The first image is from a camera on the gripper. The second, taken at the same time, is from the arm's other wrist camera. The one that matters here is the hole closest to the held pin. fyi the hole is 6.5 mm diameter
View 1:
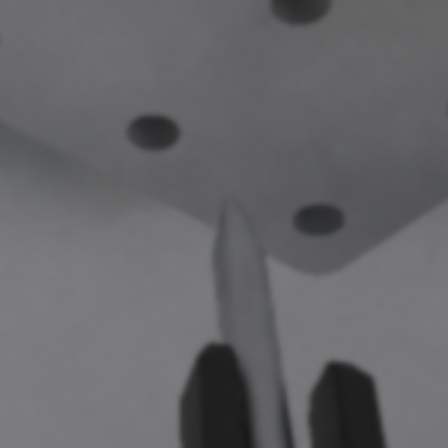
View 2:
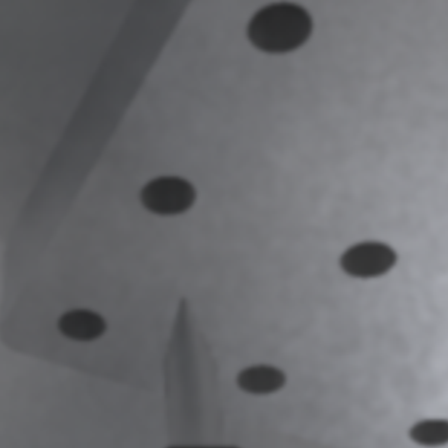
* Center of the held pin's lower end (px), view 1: (230, 192)
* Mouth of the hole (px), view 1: (153, 133)
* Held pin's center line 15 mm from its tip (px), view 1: (244, 306)
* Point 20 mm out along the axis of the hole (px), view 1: (154, 272)
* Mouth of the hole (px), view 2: (168, 195)
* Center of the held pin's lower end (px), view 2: (184, 300)
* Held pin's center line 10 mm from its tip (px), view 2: (190, 373)
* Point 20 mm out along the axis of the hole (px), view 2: (178, 331)
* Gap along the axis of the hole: 9 mm
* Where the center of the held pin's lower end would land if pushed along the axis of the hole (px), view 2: (179, 246)
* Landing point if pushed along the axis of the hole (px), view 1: (226, 136)
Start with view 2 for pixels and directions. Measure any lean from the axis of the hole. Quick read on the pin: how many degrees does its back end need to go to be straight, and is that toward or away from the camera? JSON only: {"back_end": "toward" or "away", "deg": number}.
{"back_end": "toward", "deg": 2.4}
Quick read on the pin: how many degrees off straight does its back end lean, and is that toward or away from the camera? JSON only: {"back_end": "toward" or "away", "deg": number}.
{"back_end": "away", "deg": 2.4}
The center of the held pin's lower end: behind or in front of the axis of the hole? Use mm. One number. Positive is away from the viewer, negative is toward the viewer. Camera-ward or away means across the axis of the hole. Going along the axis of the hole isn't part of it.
9
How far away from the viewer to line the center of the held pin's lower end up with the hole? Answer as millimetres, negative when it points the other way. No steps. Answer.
-9
